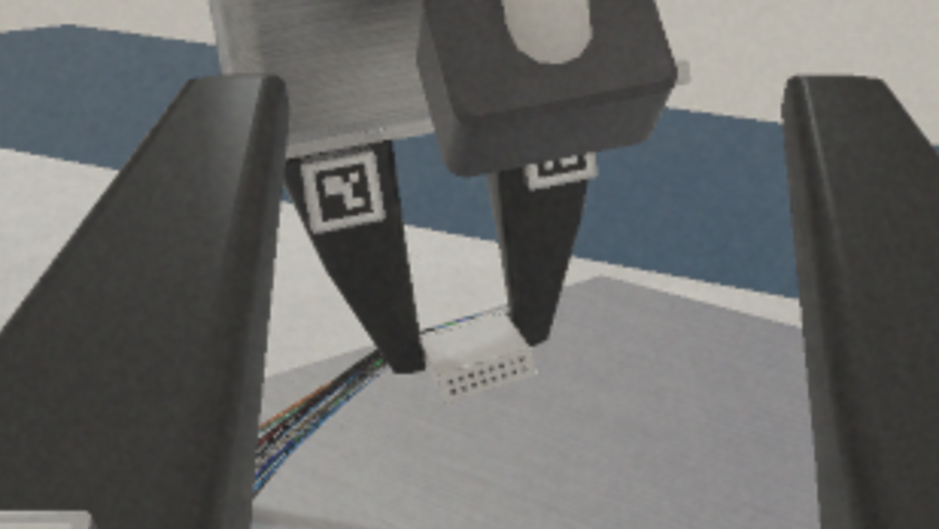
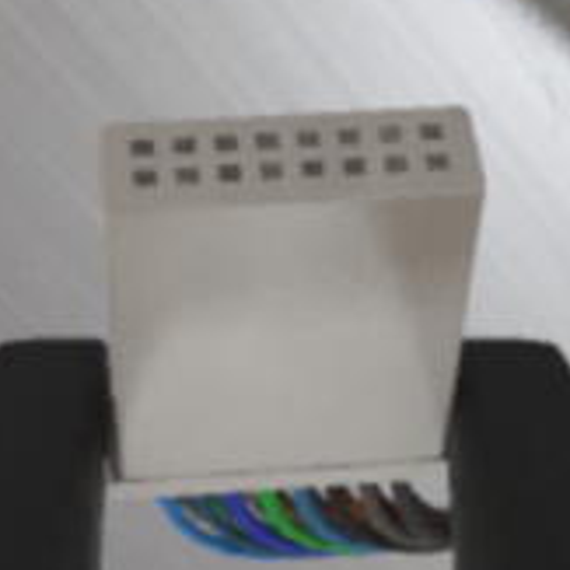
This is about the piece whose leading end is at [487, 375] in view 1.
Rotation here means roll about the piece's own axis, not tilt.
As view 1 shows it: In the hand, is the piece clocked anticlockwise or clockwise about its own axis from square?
anticlockwise

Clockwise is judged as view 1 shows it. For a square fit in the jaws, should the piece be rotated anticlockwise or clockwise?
clockwise

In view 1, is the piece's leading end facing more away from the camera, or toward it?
toward

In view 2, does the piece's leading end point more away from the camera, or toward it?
toward
